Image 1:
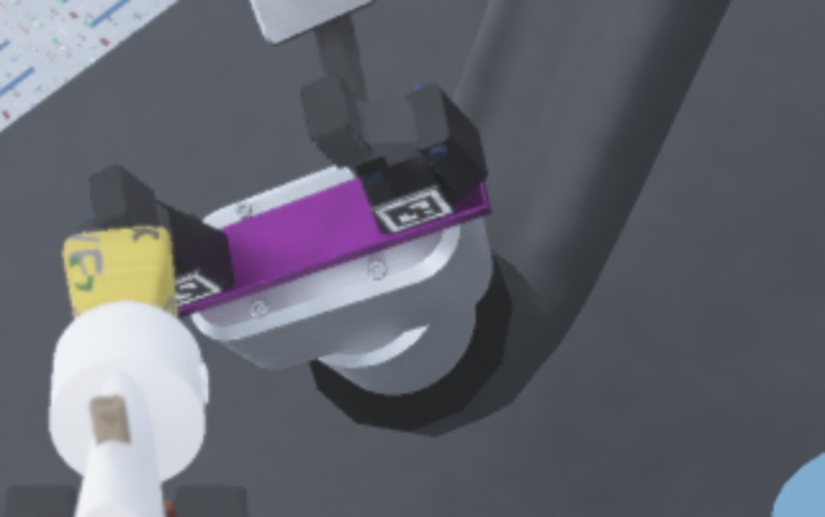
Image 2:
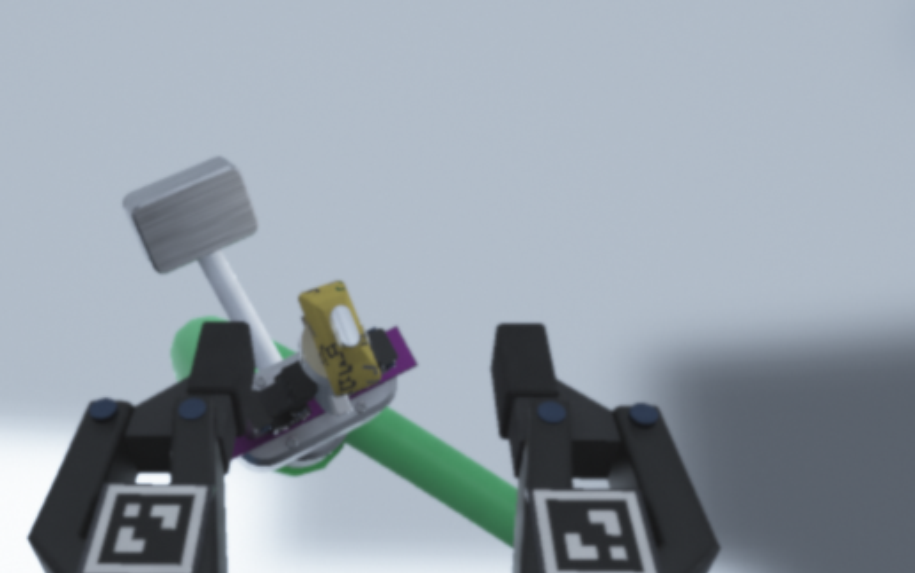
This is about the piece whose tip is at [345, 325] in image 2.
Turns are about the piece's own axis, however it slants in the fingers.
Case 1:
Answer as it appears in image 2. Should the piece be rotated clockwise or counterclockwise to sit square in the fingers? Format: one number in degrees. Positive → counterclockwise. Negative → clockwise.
6.6

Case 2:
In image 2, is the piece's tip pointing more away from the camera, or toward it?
toward

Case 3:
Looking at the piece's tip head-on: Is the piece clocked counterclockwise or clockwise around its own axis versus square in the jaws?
clockwise

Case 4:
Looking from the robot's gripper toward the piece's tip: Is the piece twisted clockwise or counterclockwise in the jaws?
counterclockwise

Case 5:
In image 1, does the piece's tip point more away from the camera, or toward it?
away

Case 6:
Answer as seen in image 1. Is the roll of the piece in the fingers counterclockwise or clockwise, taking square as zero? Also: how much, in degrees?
counterclockwise, 6.6 degrees
